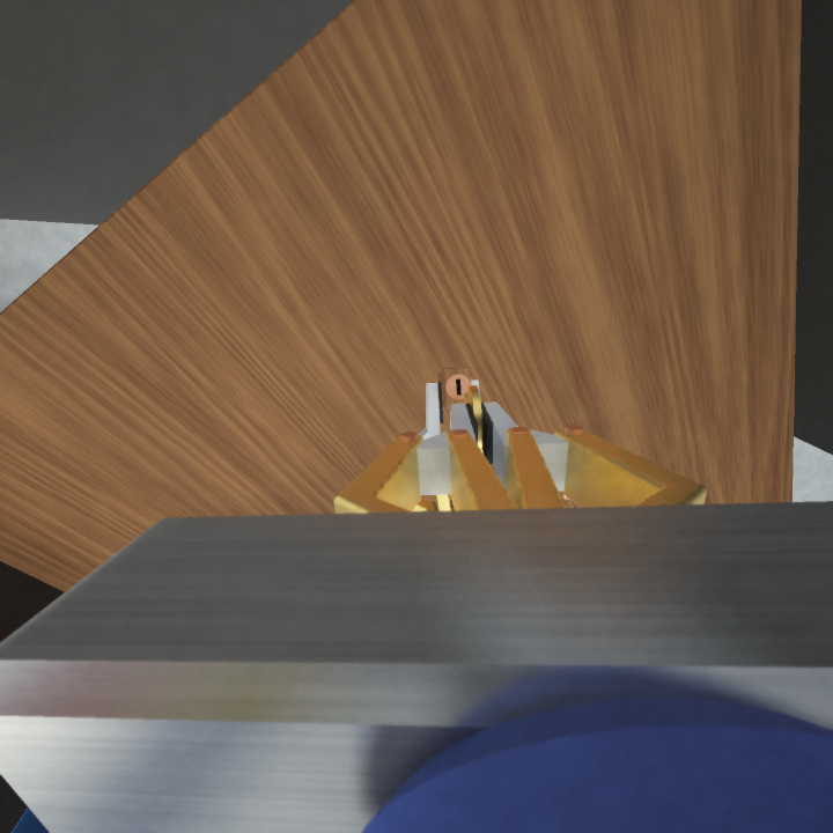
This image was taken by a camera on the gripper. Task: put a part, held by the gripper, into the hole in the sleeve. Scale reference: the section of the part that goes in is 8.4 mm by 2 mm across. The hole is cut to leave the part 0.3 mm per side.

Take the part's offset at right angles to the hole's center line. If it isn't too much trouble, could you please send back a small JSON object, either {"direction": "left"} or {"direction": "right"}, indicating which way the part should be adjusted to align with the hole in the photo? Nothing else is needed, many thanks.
{"direction": "left"}

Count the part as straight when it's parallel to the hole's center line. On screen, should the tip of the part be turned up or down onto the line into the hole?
down

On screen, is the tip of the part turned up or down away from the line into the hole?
up

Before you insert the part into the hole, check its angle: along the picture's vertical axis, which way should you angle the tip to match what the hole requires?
Down

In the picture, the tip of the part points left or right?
right

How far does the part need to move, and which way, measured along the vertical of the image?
5 mm toward the top

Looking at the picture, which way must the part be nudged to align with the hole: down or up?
Up
